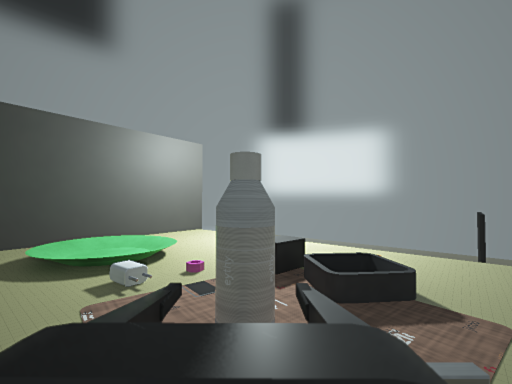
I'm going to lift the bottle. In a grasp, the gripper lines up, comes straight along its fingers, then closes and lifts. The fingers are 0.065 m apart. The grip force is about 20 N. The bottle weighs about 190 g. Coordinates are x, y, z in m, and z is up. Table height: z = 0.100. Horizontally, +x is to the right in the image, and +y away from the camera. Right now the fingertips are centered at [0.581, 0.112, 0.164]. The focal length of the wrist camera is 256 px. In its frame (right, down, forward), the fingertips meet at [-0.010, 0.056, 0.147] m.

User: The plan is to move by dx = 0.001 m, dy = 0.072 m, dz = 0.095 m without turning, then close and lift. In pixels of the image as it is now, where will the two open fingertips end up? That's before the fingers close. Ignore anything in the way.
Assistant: [208, 149] and [283, 149]

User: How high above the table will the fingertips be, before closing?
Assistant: 0.159 m

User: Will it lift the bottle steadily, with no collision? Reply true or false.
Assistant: false

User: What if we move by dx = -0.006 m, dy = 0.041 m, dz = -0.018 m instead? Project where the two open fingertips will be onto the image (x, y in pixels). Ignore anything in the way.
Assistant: [189, 294] and [278, 294]

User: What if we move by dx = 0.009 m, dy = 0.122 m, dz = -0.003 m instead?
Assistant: [224, 251] and [285, 251]

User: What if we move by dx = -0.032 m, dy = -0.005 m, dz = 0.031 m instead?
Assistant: [122, 236] and [238, 236]
